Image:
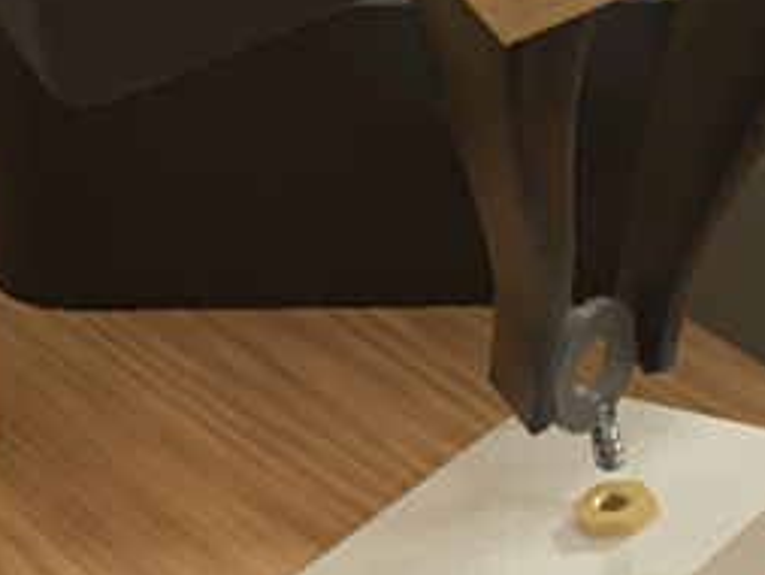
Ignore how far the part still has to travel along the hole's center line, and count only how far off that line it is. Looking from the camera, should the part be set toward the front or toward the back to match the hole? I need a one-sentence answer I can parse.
It should be set toward the back.
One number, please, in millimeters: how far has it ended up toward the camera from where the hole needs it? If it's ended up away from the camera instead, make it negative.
+1.8 mm
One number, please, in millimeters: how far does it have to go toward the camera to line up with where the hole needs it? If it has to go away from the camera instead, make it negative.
-1.8 mm
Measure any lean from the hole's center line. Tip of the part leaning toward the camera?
No
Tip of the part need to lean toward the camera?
Yes
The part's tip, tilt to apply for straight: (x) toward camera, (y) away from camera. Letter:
x
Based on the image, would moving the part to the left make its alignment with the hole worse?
No
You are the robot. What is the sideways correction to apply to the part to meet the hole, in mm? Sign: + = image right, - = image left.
-0.7 mm
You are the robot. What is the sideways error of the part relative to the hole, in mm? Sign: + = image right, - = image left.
+0.7 mm
